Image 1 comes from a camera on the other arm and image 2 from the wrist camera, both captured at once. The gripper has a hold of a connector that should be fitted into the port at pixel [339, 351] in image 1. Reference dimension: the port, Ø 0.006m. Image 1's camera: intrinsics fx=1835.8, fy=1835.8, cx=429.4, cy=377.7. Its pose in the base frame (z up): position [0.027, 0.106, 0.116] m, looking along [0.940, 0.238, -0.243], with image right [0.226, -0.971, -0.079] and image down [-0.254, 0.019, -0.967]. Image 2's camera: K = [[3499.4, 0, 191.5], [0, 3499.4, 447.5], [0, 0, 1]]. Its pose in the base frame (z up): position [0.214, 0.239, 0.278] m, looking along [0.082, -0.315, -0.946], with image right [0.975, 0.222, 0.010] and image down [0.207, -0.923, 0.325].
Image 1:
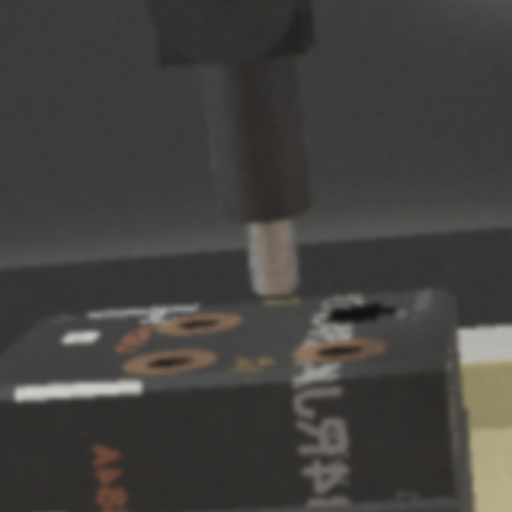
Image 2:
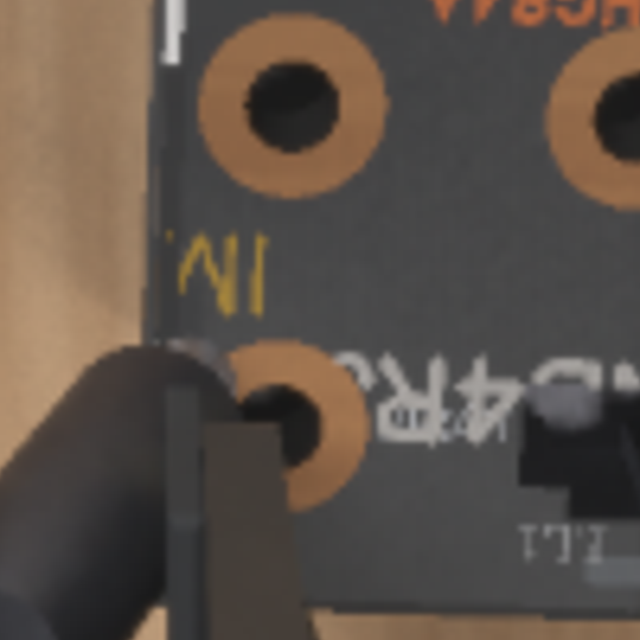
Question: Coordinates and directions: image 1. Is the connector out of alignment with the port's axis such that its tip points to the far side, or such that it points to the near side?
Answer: far side
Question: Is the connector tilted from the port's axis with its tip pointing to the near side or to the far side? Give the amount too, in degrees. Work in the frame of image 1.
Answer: far side, 13.8 degrees
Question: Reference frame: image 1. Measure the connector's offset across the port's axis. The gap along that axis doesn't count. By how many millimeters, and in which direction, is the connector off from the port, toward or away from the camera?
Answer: 4.7 mm toward the camera
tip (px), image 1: (276, 290)
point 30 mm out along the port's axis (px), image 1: (316, 105)
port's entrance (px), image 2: (277, 427)
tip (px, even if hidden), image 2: (196, 376)
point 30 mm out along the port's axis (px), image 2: (295, 598)
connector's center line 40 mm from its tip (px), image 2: (16, 619)
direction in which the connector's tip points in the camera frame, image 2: [0.23, -0.33, 0.92]
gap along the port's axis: 9.1 mm
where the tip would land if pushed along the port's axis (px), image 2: (194, 332)
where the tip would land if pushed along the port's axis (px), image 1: (284, 365)
